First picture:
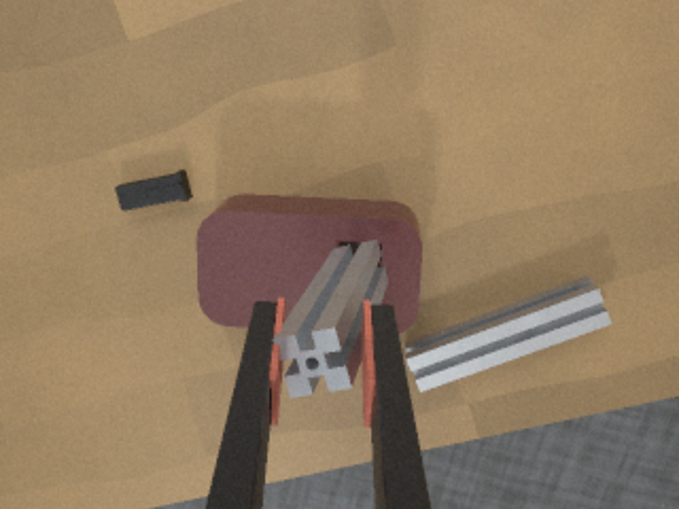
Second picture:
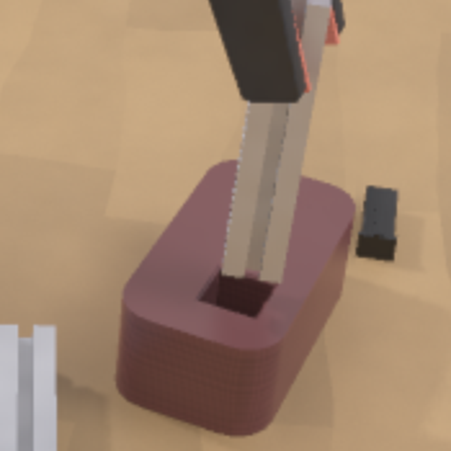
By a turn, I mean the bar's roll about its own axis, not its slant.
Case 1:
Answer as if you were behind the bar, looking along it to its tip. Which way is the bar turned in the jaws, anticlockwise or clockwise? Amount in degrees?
anticlockwise, 17°
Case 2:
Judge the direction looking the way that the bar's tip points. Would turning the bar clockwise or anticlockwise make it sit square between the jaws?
clockwise
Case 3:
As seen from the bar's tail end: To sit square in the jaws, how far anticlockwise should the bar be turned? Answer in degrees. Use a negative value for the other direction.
-17
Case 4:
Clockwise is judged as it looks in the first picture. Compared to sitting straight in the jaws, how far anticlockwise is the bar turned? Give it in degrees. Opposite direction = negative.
17
